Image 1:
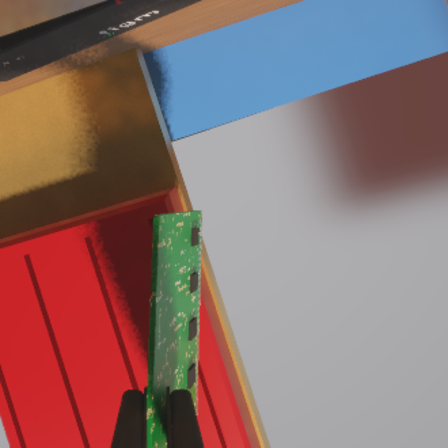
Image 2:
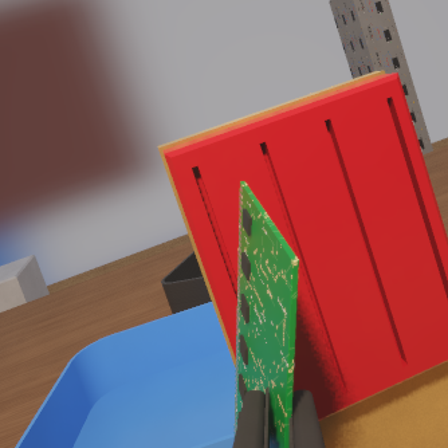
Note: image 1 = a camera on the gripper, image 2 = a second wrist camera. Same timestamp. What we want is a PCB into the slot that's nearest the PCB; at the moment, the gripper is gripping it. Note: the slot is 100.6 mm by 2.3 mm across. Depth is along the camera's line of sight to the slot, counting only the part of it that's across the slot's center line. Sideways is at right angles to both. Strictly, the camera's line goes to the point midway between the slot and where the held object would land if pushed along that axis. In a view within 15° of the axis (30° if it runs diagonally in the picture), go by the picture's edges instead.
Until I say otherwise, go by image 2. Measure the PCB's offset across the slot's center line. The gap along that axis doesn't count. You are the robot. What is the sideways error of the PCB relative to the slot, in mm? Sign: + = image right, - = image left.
-4 mm
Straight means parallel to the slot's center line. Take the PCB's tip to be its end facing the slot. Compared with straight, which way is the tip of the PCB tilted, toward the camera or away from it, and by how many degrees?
Toward the camera, 10°
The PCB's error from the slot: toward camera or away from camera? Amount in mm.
Away from camera, 2 mm.
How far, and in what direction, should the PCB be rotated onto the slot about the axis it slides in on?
18 degrees counterclockwise
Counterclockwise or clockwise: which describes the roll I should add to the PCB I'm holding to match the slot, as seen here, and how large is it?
Counterclockwise, 18°.
